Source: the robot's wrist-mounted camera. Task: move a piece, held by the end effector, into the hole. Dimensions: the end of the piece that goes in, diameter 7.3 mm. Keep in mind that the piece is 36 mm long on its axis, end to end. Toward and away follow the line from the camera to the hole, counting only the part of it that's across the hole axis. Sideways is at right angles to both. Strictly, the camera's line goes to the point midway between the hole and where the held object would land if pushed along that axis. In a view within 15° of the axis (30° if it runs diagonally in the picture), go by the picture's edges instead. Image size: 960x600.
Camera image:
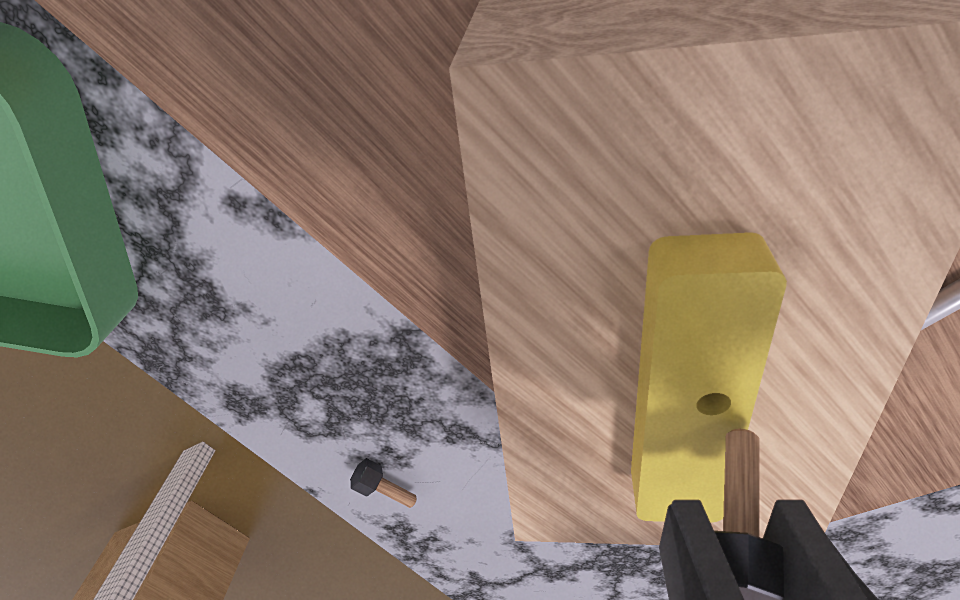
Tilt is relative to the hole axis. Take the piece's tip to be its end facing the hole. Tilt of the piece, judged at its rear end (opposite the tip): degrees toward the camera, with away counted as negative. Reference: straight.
-12.9°
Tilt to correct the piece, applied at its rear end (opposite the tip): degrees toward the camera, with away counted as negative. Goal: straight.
12.9°
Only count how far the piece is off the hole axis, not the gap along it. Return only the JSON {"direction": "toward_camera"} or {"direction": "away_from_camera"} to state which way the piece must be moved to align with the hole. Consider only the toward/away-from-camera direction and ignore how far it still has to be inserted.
{"direction": "toward_camera"}
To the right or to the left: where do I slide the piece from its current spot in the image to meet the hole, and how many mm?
To the left, 4.2 mm
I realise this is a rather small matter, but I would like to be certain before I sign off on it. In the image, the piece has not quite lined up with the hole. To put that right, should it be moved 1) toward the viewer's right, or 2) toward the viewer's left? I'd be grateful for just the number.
2
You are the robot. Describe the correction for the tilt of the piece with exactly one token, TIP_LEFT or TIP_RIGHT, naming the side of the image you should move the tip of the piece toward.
TIP_LEFT
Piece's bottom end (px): (742, 433)
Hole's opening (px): (713, 404)
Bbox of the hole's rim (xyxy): [696, 393, 731, 415]
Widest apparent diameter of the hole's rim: 35 px
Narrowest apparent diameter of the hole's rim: 22 px
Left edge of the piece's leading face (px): (730, 432)
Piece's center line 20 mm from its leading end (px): (741, 517)
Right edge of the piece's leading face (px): (754, 434)
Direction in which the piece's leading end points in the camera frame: [0.25, -0.82, 0.52]
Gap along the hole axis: 2.8 mm
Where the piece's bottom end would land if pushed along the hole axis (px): (739, 424)
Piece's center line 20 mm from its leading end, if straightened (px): (767, 508)
